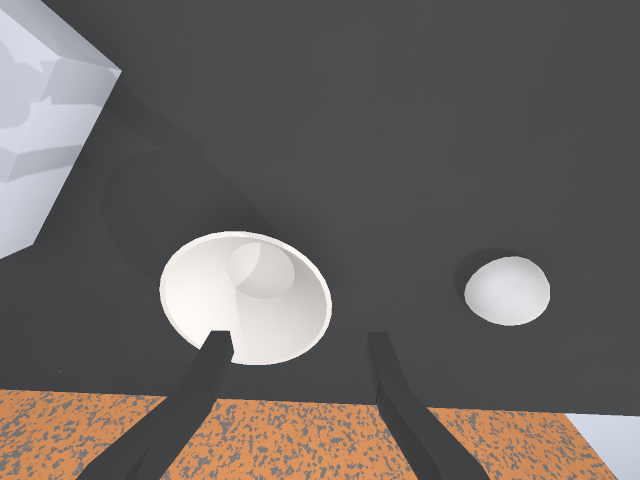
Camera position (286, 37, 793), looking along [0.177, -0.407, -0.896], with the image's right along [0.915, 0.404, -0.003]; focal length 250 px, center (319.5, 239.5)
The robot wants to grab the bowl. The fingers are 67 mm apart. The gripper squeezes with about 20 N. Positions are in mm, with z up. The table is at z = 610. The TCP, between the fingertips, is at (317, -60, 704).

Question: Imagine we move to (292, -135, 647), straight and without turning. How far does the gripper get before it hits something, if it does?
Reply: About 78 mm
